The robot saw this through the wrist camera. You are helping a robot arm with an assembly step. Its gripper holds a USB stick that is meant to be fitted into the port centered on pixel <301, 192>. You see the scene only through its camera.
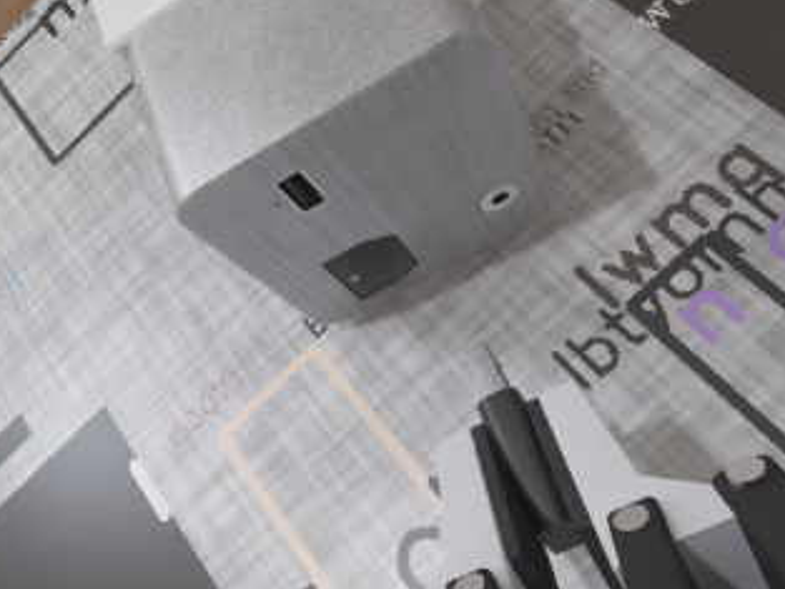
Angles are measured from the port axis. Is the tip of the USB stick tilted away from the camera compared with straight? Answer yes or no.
yes

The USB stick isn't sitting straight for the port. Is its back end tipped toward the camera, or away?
Toward

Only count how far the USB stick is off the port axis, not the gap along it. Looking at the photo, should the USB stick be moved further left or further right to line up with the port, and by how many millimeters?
Further left, 18.2 mm

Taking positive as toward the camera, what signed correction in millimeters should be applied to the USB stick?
+24.1 mm
